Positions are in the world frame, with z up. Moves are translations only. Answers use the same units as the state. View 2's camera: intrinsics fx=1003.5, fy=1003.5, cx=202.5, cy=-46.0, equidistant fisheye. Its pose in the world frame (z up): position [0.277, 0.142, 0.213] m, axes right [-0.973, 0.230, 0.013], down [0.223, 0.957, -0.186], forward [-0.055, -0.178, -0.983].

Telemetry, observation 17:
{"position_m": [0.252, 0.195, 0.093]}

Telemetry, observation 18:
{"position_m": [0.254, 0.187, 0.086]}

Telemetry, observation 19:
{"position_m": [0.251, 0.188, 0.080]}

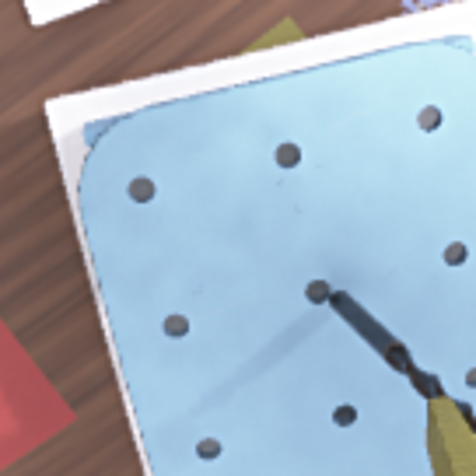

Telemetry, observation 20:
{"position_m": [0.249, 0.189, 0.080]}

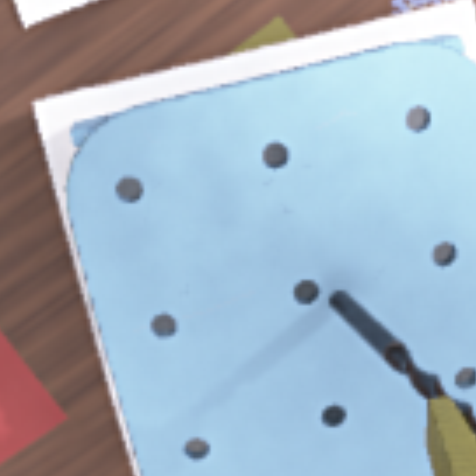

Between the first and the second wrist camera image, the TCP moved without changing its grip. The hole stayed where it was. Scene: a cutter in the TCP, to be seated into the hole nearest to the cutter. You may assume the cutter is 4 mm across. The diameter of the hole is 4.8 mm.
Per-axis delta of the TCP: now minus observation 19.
[-0.002, 0.001, 0.000]
